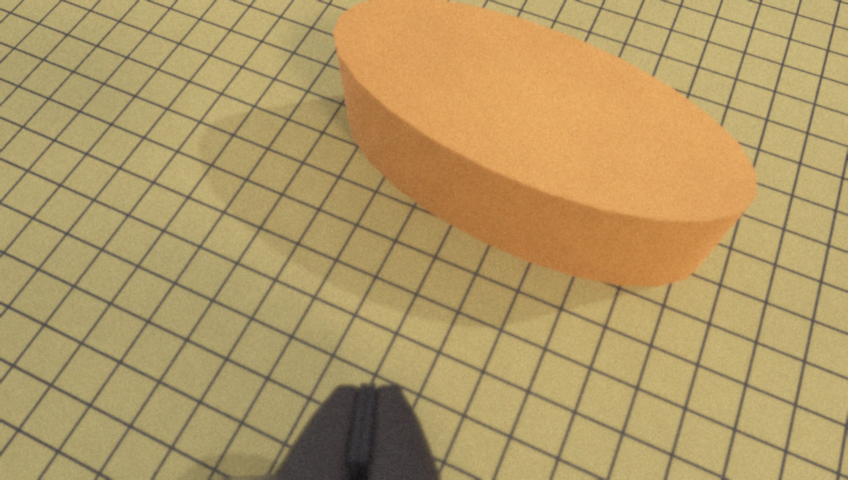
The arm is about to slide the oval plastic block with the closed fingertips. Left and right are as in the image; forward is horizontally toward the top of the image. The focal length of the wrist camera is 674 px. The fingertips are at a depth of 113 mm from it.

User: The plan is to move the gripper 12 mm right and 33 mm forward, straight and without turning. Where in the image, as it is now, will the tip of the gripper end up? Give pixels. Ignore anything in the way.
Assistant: [437, 232]

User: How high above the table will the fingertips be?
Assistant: 18 mm

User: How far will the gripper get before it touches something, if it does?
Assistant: All the way

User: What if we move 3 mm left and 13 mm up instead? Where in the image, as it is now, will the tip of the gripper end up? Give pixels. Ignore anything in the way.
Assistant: [343, 382]
